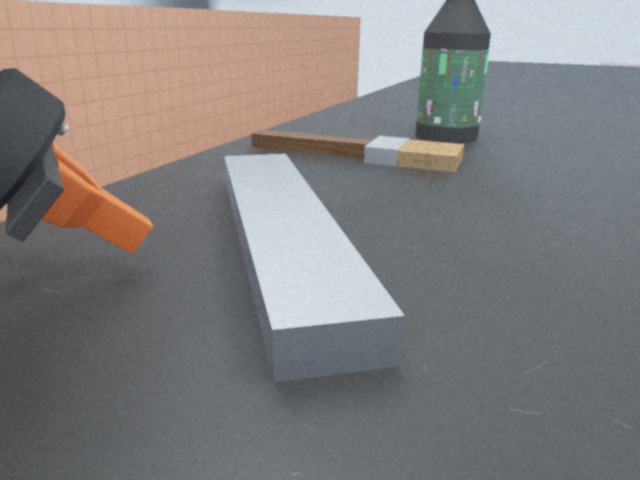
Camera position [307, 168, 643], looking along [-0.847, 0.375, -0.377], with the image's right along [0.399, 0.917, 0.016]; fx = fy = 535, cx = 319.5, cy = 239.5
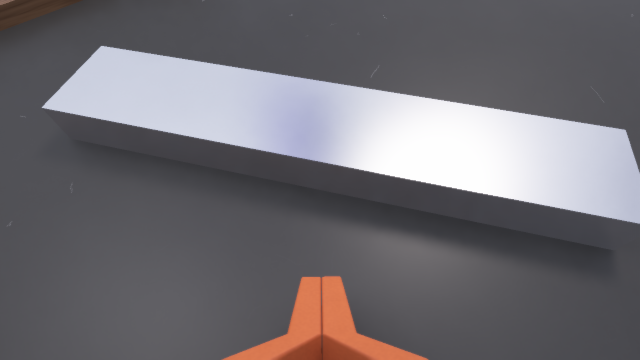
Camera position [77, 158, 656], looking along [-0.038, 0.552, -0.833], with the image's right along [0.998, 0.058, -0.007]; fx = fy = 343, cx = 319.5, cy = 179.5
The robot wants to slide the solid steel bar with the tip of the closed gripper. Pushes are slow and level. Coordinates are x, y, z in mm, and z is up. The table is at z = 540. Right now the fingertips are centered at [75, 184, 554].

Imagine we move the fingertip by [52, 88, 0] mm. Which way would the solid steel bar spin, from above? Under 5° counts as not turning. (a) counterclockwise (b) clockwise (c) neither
a
